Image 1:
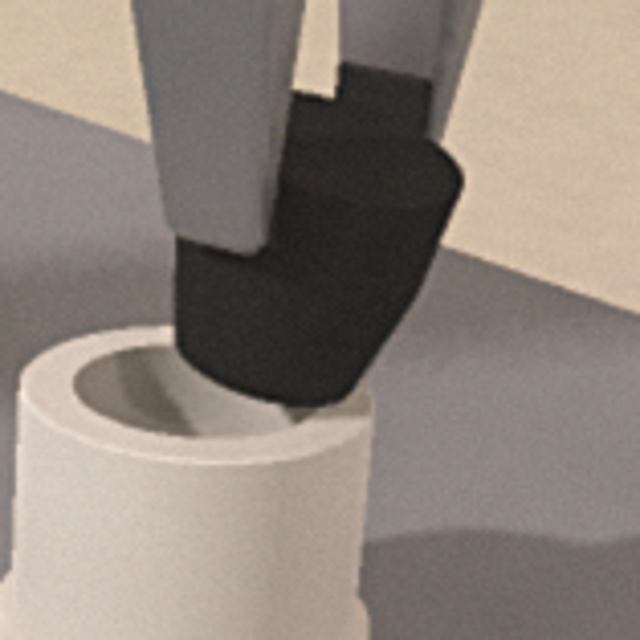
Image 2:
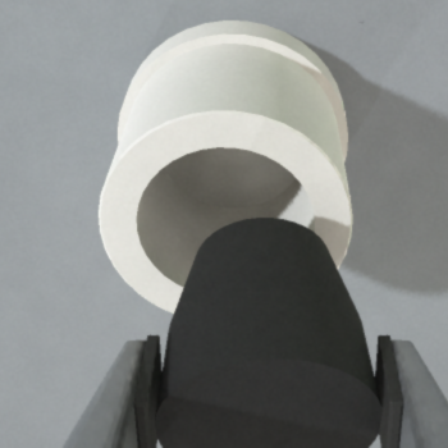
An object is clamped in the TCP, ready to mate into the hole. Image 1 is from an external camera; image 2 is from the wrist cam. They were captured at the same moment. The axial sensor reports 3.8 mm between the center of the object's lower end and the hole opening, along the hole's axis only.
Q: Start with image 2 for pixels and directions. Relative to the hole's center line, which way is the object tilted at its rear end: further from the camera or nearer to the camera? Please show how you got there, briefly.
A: If it were straight, the object would be seen about 37° from end-on
It's seen about 49° from end-on
Its rear end leans 49 - 37 = 12° further from the camera, so its leading end points nearer to the camera
So: Further
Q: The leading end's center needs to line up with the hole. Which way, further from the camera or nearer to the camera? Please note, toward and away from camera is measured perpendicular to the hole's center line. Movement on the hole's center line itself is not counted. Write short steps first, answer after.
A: Image 2: leading end at [262, 265], hole at [225, 225]
Image 1: leading end at [263, 359], hole at [196, 389]
Let g be the gap along the axis, d the offset away from image 2's camera, and s the offset to the right in image 2
s ≈ 6.9 mm
In image 2 it looks 6.3 mm out along the axis: 0.56 g + 0.83 d - 0.04 s = 6.3
In image 1 it looks 4.4 mm out along the axis: 0.93 g - 0.22 d + 0.31 s = 4.4
Solving: g = 3.7 mm, d = 5.4 mm
So: Nearer
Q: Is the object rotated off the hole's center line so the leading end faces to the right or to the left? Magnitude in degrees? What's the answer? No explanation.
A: Left, 3 deg
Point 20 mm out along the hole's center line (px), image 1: [205, 241]
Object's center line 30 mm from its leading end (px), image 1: [331, 148]
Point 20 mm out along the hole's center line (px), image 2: [219, 298]
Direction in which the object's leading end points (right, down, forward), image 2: [-0.04, -0.61, 0.79]
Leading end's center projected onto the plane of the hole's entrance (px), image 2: [262, 252]
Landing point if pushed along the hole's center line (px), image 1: [261, 386]
